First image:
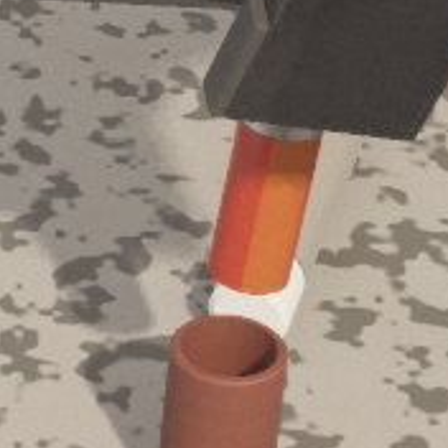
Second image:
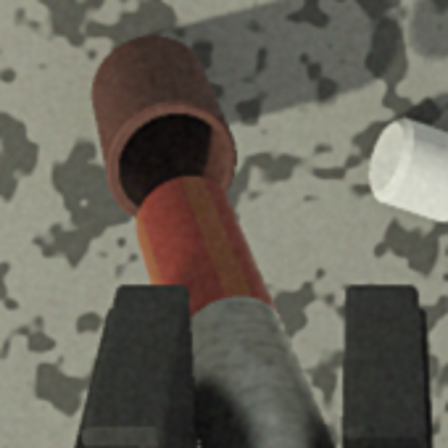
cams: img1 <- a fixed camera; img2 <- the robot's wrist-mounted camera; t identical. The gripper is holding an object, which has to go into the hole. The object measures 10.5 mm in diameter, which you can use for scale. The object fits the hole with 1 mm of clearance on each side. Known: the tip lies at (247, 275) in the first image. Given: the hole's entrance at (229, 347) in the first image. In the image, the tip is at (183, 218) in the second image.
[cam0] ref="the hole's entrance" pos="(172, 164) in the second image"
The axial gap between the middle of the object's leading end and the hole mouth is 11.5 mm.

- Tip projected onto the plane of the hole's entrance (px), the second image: (170, 174)
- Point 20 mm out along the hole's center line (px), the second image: (197, 244)
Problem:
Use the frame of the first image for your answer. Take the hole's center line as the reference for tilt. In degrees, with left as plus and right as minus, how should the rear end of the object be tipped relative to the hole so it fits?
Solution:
+5°
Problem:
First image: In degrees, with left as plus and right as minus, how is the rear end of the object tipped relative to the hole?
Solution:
-5°
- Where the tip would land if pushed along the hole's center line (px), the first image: (238, 348)
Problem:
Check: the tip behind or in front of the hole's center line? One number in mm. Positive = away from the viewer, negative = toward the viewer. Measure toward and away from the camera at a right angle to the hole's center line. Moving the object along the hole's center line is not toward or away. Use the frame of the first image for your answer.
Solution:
0
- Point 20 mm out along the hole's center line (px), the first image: (244, 217)
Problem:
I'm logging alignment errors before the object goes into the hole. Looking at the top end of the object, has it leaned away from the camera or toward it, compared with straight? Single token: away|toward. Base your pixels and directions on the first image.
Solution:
away
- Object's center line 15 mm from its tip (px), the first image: (270, 171)
